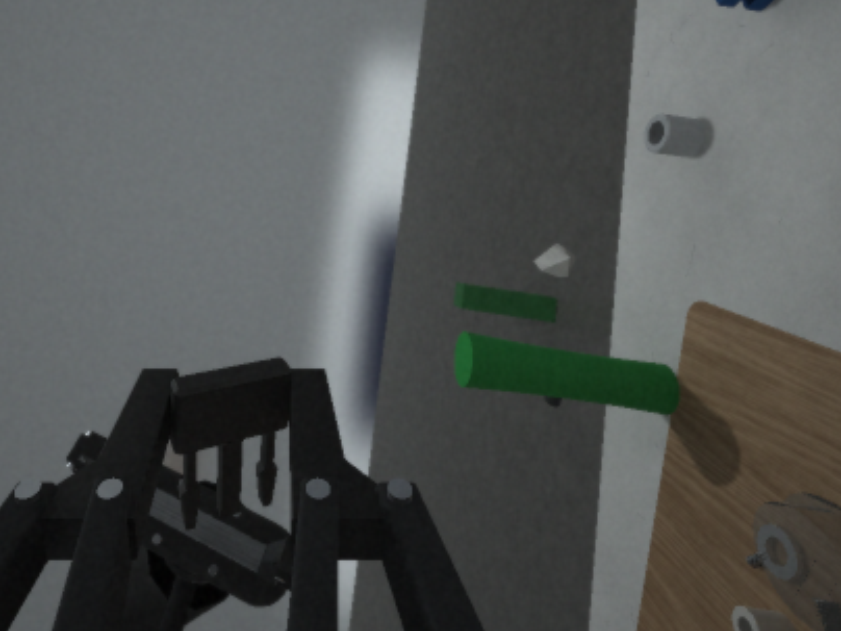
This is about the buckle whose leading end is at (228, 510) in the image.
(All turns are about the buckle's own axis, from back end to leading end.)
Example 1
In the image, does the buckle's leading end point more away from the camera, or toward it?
away
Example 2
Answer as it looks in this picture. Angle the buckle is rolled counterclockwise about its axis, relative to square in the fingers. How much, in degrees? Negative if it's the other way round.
23.4
